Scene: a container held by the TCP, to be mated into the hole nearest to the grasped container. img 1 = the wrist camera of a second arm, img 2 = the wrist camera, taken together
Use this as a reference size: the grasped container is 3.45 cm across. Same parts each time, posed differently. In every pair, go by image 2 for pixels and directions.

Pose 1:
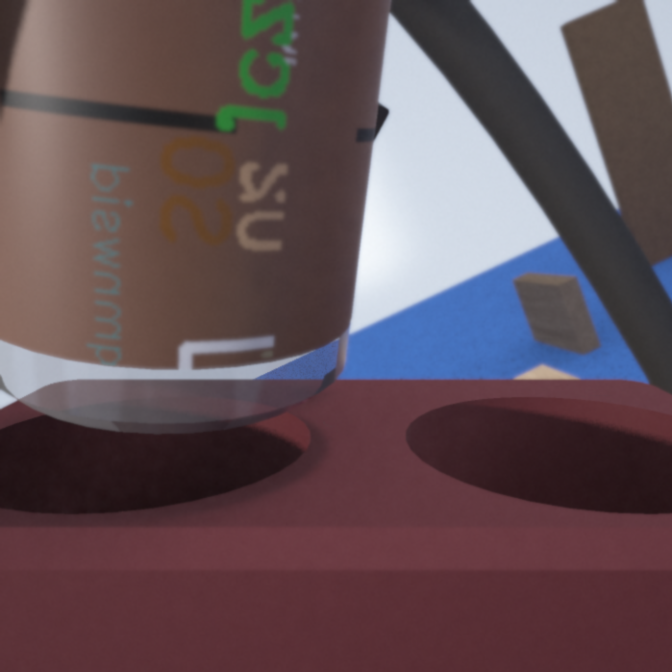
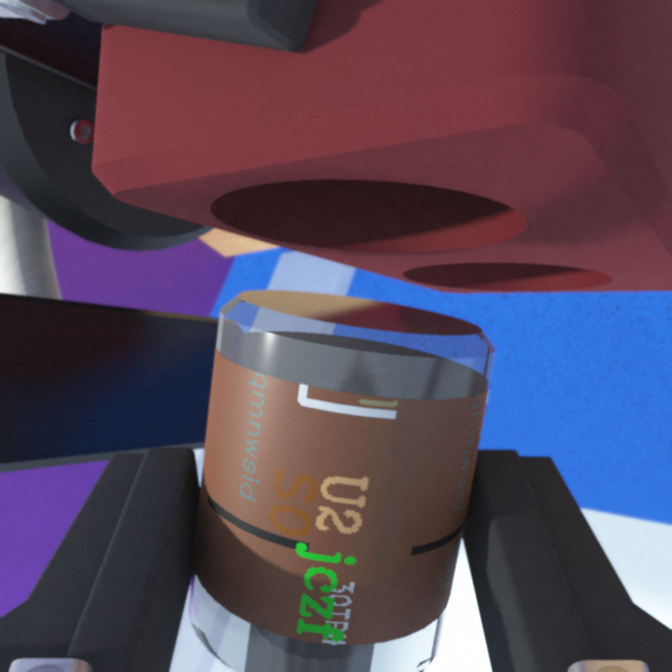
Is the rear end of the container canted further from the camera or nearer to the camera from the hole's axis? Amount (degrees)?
Further, 11 deg
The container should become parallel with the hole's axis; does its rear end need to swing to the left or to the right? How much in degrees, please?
Right, 5 deg
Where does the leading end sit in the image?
(360, 309)
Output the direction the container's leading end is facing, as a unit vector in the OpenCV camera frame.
[0.14, -0.98, -0.16]

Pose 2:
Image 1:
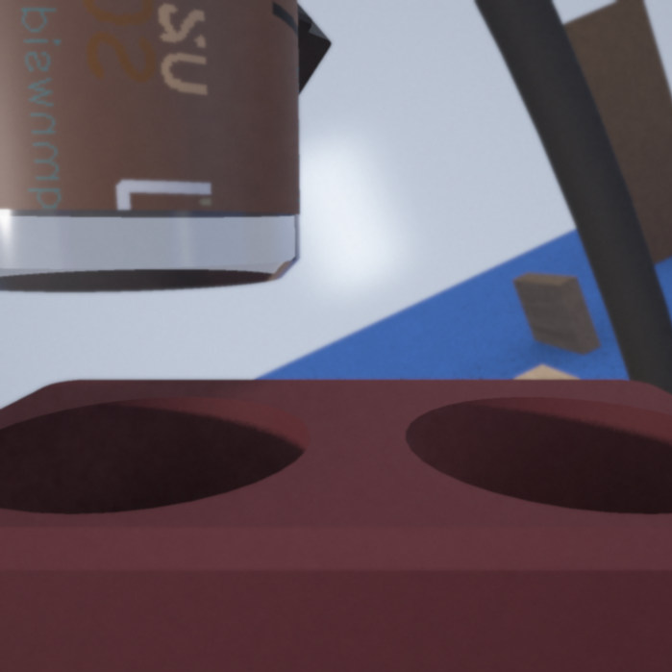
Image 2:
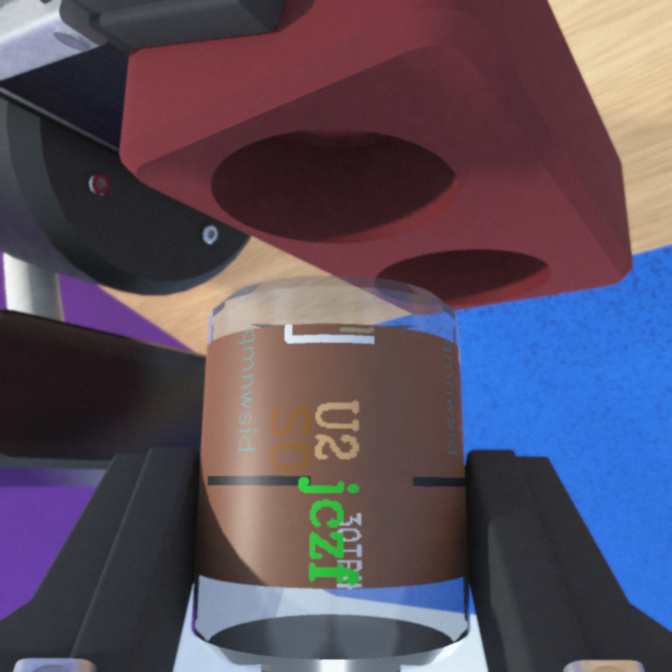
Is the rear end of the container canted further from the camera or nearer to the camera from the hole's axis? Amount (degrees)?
0 deg
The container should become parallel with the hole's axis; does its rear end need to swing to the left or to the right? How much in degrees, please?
0 deg
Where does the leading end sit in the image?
(333, 310)
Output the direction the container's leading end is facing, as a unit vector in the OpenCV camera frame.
[0.01, -0.97, 0.24]
